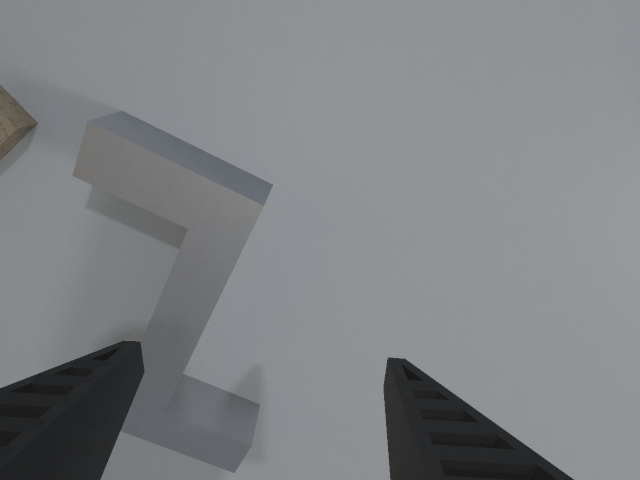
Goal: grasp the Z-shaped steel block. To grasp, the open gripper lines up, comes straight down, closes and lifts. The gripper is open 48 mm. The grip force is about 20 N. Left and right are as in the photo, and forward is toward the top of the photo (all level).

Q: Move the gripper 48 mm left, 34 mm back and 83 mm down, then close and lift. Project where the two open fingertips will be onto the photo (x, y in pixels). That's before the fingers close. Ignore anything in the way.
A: [123, 288] and [241, 295]

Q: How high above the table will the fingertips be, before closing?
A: 12 mm

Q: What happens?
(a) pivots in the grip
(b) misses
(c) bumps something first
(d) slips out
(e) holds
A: a
